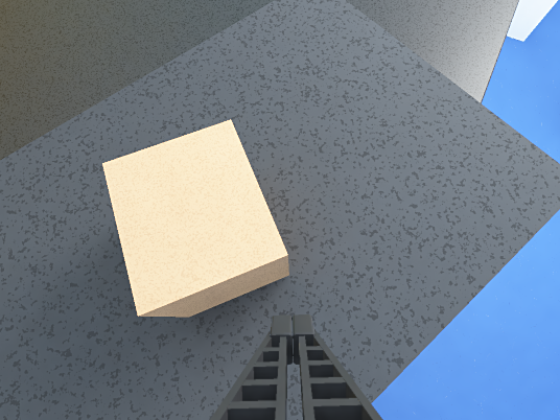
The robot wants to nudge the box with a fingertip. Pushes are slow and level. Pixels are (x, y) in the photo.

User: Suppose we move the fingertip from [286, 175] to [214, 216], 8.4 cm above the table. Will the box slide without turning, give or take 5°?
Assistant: No

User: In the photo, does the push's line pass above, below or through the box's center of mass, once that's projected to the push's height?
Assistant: Below it

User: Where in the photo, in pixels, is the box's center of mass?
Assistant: [208, 226]

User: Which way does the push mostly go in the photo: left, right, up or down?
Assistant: left
